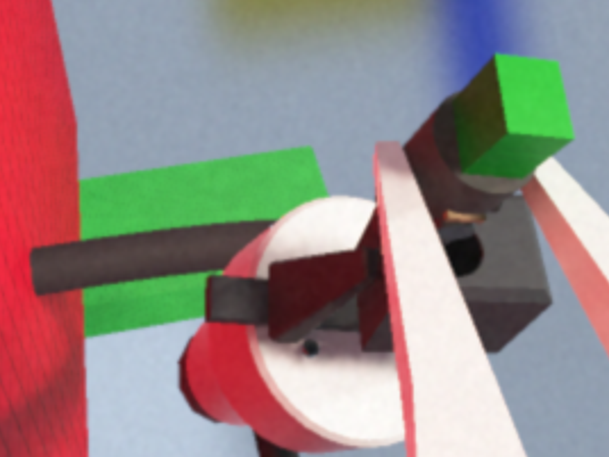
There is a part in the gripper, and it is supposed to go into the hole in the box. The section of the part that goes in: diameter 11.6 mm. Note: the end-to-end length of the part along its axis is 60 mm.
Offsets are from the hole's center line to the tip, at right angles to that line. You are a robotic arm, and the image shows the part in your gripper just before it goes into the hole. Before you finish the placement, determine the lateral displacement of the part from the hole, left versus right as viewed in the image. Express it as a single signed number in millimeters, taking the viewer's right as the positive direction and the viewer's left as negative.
-15 mm
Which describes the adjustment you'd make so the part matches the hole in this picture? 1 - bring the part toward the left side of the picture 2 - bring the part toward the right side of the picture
2
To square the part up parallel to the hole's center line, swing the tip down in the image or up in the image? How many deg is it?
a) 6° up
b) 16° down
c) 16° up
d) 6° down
d
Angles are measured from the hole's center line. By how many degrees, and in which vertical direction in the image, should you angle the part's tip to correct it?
6° down
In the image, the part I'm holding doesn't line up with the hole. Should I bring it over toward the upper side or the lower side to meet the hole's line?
lower
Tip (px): (395, 223)
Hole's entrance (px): (453, 247)
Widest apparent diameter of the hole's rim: 61 px
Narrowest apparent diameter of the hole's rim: 50 px
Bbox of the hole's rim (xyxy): [424, 220, 482, 275]
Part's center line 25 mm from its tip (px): (442, 180)
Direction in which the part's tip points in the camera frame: [-0.22, 0.49, 0.84]
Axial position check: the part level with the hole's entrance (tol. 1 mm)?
No
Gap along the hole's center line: 8 mm
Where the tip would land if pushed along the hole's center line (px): (386, 239)
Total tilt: 9°
